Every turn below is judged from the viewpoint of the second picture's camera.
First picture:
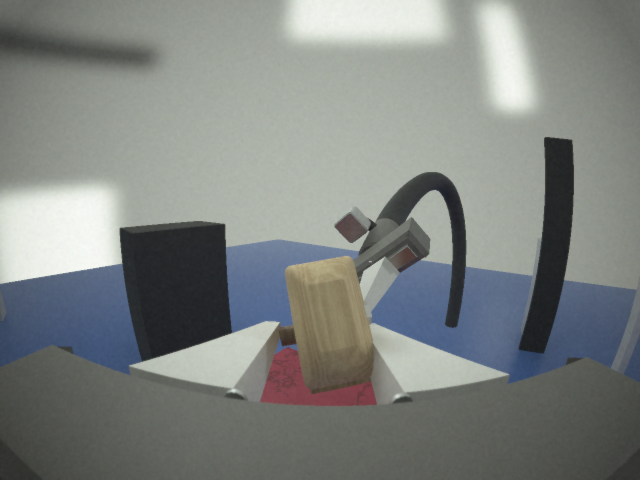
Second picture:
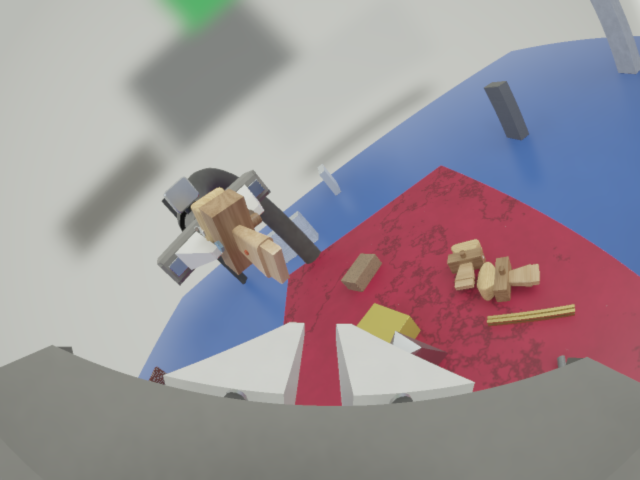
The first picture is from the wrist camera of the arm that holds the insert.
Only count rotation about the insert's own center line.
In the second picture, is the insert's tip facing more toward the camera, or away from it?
Toward
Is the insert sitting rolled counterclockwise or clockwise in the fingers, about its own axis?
Clockwise
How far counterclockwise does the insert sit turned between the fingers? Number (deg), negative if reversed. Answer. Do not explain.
-12
